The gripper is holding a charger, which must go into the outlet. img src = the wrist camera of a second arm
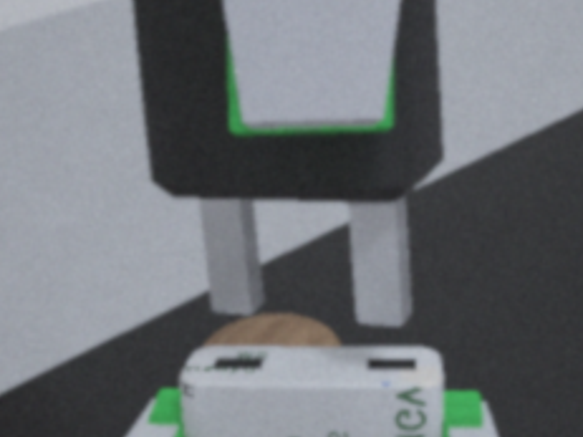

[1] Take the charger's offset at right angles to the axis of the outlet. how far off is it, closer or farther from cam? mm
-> closer, 2.7 mm

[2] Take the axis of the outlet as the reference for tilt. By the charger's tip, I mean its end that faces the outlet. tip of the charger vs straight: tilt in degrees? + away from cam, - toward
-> +3°

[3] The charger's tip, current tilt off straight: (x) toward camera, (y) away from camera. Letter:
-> y

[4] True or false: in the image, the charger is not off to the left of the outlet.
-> False

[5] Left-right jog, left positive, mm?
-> -0.6 mm

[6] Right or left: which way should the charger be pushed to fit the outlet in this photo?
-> It should be pushed to the right.

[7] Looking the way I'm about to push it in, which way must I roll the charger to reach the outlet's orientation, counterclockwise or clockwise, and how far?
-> Counterclockwise, 19°.

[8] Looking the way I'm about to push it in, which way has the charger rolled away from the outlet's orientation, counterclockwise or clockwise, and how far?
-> Clockwise, 19°.

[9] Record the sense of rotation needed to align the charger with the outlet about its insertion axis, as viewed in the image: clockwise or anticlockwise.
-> anticlockwise

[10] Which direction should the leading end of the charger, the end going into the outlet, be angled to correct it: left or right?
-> left

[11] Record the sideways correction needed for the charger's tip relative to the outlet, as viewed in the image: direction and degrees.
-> Left, 4°

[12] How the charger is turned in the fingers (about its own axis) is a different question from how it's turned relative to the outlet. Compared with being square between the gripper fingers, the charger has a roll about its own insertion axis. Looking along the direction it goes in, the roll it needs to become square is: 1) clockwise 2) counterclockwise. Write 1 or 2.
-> 2
